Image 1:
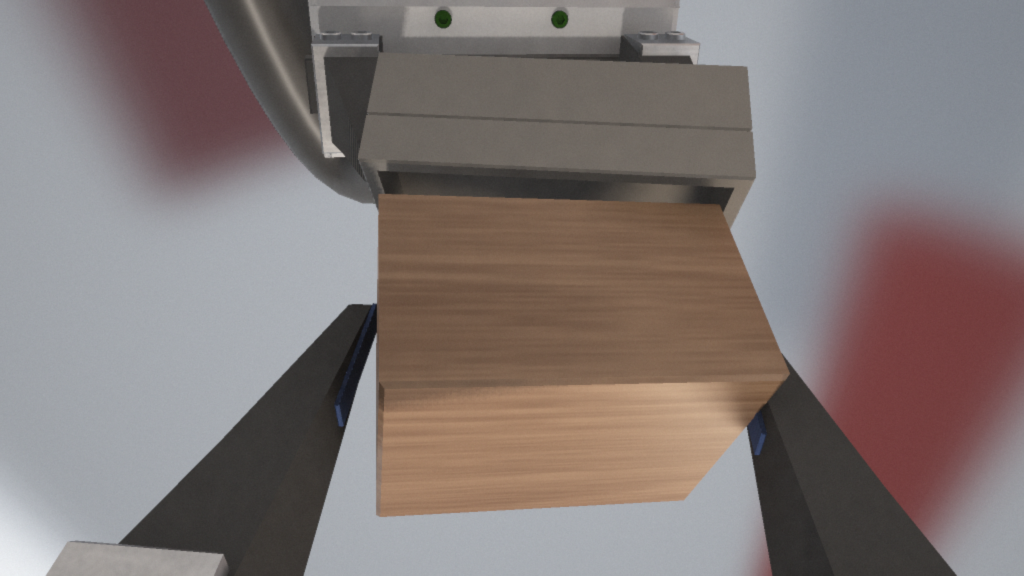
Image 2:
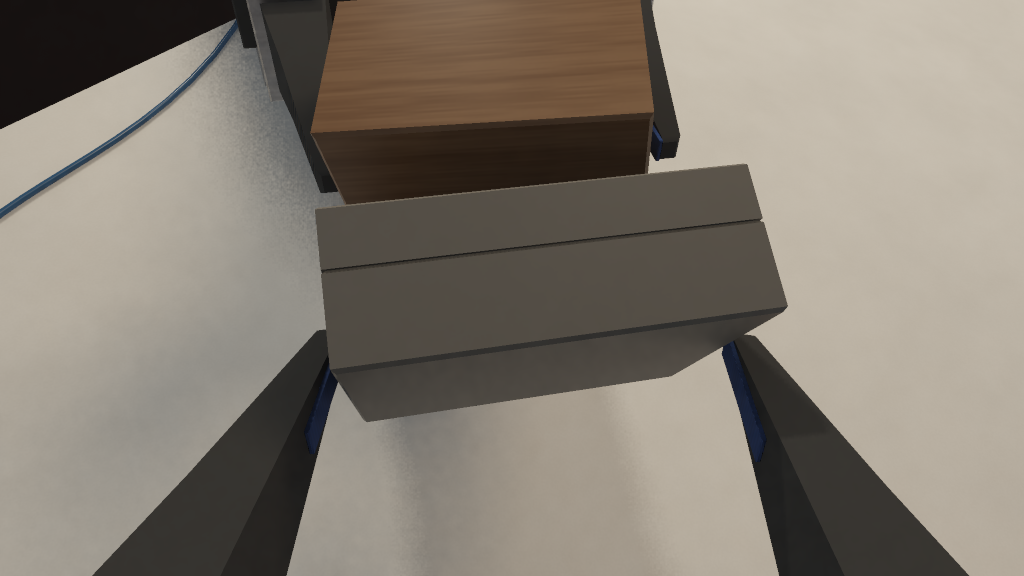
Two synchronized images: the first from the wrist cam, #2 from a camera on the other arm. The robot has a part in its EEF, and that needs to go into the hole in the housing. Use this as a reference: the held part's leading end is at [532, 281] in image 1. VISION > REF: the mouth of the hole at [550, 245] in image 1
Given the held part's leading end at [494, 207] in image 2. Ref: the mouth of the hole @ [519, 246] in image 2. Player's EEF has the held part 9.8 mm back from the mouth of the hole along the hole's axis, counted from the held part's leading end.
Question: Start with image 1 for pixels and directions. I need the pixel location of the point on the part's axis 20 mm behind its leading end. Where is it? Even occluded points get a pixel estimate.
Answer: [548, 372]
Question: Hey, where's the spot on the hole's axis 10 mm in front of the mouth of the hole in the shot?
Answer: [547, 291]
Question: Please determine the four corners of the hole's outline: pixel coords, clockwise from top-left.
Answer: [376, 170], [734, 187], [682, 301], [417, 286]
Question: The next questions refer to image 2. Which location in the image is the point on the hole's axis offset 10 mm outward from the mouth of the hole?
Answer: [510, 196]
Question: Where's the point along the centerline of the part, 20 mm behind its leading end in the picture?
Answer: [496, 128]
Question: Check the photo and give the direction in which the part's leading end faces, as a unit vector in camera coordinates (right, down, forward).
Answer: [-0.01, 0.86, -0.51]
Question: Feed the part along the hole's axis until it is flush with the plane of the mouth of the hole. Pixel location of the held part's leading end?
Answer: [502, 255]
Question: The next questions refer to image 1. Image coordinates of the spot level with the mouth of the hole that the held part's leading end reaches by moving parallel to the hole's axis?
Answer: [536, 235]
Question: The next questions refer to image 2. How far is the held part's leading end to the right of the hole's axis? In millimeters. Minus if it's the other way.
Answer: -3
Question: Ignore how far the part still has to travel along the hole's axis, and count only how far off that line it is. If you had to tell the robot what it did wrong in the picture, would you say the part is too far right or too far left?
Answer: I'd say it's too far left.
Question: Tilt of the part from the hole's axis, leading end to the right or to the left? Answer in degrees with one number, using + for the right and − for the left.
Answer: -9
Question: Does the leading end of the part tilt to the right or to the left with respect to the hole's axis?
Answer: Left
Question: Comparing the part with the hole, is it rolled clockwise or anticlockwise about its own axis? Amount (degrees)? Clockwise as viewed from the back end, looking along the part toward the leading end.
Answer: Clockwise, 11°
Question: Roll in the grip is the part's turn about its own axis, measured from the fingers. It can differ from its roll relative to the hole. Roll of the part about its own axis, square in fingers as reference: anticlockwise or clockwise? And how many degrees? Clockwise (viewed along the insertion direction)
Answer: Clockwise, 10°
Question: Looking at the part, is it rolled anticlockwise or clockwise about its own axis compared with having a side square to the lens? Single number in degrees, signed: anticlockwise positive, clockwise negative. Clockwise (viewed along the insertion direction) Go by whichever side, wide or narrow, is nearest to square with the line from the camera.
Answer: -8
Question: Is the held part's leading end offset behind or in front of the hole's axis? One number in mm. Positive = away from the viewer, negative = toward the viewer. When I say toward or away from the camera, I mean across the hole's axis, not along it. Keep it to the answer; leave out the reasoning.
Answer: 3
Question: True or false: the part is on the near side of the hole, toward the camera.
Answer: False
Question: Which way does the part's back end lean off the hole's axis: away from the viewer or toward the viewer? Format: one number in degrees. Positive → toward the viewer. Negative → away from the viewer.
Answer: -15
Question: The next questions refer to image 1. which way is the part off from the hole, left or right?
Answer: left
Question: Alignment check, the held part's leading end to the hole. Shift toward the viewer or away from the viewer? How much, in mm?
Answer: Away, 4 mm
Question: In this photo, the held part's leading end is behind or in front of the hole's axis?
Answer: In front
